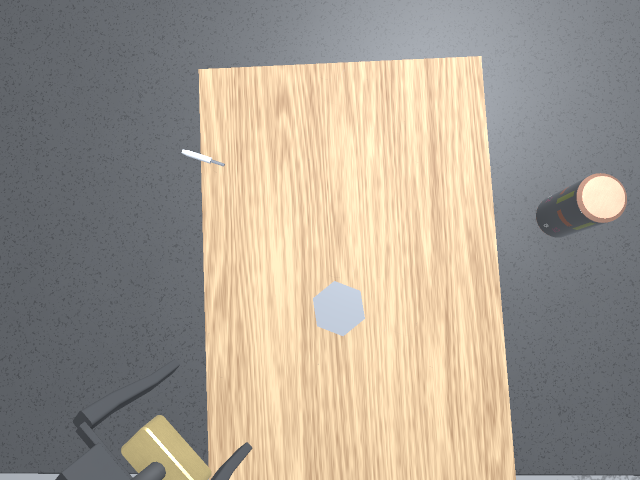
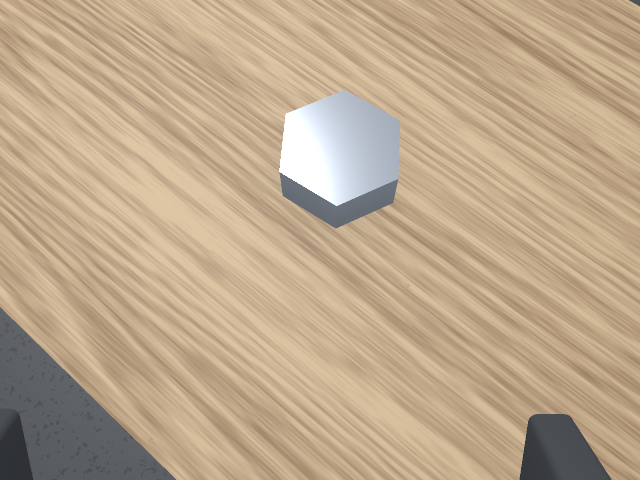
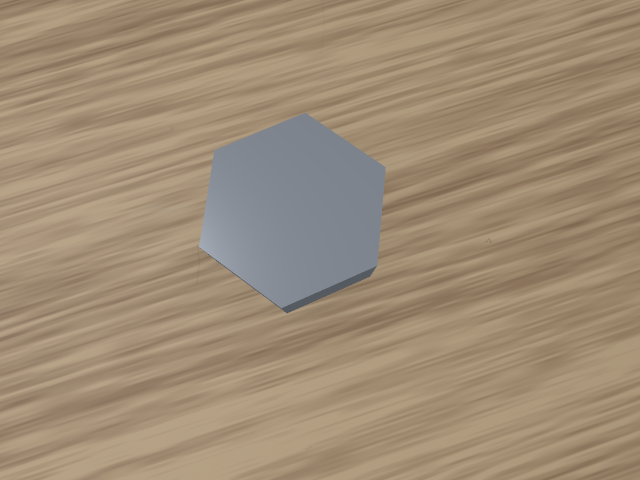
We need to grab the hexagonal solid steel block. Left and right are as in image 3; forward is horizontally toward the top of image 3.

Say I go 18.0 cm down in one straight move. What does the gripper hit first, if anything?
The table
